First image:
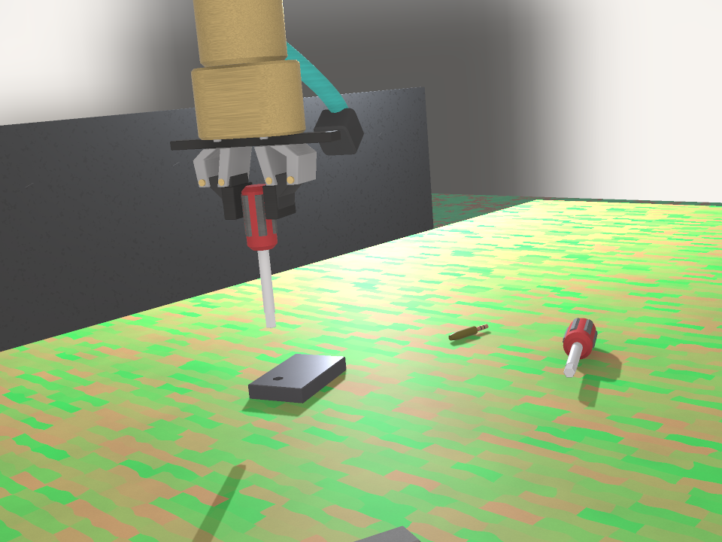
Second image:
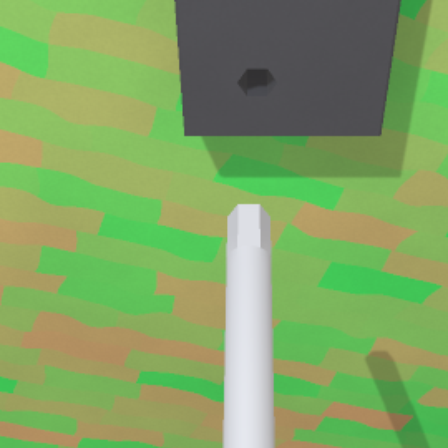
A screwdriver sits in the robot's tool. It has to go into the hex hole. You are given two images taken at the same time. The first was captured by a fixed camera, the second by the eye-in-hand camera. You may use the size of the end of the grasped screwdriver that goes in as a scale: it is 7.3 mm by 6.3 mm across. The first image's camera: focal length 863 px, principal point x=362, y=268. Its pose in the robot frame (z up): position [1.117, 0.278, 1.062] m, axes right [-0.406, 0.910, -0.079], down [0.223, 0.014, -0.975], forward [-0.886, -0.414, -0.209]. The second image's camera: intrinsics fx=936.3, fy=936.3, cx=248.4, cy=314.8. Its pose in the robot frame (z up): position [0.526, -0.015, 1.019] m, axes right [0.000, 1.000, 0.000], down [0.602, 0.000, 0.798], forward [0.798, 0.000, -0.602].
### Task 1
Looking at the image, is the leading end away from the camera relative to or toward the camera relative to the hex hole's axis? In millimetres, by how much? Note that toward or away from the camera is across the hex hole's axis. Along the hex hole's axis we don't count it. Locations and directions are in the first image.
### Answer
away, 1.7 mm
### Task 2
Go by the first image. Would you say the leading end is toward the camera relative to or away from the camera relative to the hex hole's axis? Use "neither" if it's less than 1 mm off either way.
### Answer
away
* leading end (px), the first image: x=271, y=326
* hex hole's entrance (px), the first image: x=277, y=378
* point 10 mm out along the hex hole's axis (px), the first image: x=276, y=364
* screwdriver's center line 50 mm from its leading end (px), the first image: x=263, y=253
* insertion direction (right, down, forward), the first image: [0.08, 0.97, 0.21]
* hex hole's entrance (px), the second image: x=257, y=82
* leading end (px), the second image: x=248, y=215
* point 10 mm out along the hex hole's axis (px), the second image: x=257, y=117
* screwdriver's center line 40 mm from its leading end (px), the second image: x=248, y=419
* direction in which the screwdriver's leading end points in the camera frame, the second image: [0.00, -0.80, 0.60]
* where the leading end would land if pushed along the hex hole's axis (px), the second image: x=248, y=78
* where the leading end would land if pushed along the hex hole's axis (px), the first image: x=276, y=377
